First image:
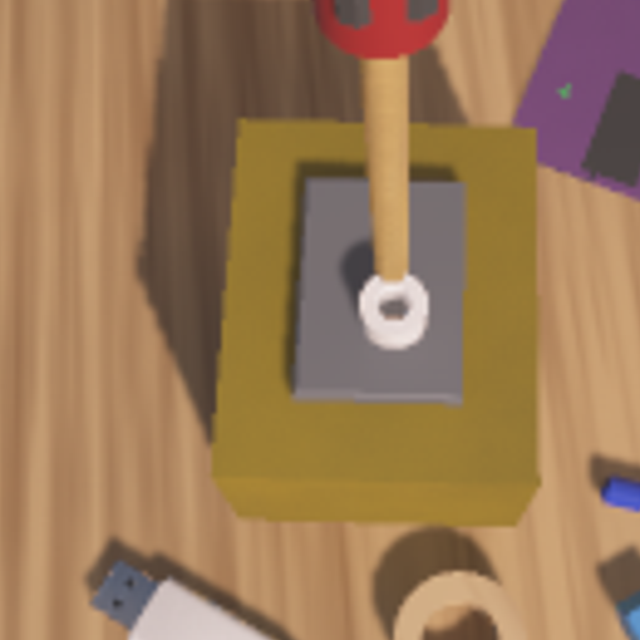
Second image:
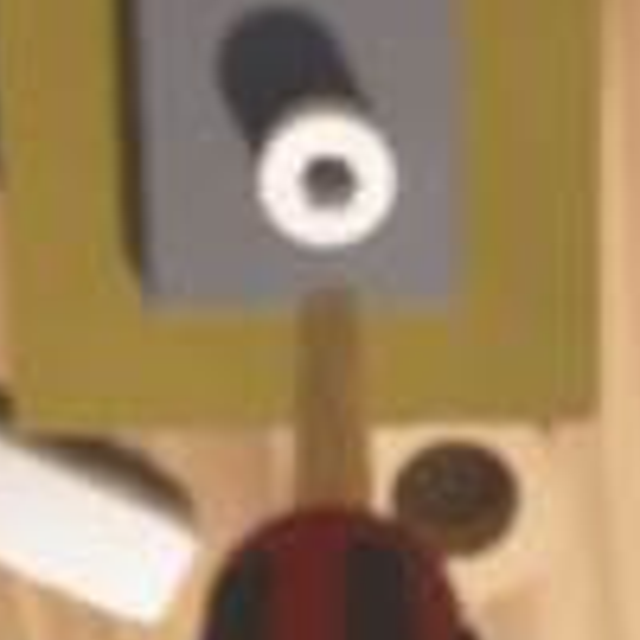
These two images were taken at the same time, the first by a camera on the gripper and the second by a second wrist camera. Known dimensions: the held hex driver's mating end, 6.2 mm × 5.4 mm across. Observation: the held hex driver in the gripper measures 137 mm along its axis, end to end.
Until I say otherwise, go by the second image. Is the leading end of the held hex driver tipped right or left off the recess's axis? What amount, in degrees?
right, 1°

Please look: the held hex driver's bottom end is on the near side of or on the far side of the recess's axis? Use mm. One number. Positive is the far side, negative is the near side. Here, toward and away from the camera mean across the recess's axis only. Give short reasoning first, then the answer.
The second image: leading end at (331, 311), recess at (326, 181)
The first image: leading end at (392, 269), recess at (393, 303)
Let g be the gap along the axis, d the offset away from the second image's camera, and s the offset to the right in the second image
s ≈ -0.5 mm
In the second image it looks 12.1 mm out along the axis: 0.27 g + 0.96 d = 12.1
In the first image it looks 5.8 mm out along the axis: 0.32 g - 0.95 d + 0.03 s = 5.8
Solving: g = 30.3 mm, d = 4.1 mm
=> 4.1

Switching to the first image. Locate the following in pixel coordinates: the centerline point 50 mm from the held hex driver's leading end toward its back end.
(386, 123)

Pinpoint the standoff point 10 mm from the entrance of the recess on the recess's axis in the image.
(394, 286)

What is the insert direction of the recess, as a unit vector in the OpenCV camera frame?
[-0.01, 0.36, 0.93]

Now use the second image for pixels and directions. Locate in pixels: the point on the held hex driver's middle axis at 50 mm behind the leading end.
(331, 484)

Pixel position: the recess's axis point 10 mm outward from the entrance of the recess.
(328, 208)

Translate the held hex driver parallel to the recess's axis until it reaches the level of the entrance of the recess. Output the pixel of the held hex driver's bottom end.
(325, 219)

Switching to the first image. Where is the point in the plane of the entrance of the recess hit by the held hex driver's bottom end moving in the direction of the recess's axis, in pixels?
(391, 322)
